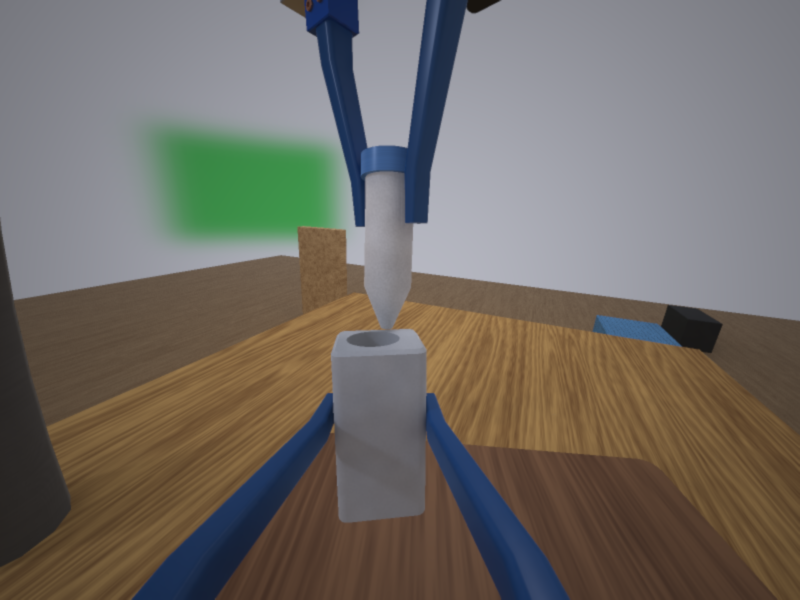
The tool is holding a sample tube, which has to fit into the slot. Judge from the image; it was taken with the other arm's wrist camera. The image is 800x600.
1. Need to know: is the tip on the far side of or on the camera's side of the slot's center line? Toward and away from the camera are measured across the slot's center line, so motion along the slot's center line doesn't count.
far side
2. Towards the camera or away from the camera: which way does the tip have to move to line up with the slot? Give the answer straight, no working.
towards
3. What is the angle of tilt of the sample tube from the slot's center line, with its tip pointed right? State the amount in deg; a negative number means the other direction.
-2
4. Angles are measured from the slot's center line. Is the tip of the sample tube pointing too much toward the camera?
Yes
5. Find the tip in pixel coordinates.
(386, 327)
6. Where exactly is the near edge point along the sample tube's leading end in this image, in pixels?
(386, 329)
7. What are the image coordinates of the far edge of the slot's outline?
(373, 331)
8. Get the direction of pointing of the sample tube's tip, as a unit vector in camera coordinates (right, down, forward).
[-0.03, 0.99, 0.13]
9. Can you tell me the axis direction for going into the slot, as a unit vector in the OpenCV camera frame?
[0.00, 0.98, 0.18]
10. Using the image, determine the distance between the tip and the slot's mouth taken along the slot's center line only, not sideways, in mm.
1.3
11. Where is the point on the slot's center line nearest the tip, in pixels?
(373, 335)
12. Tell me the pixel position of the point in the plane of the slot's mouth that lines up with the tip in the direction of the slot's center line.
(386, 330)
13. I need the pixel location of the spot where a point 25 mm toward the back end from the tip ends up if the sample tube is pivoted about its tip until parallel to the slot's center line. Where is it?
(385, 276)
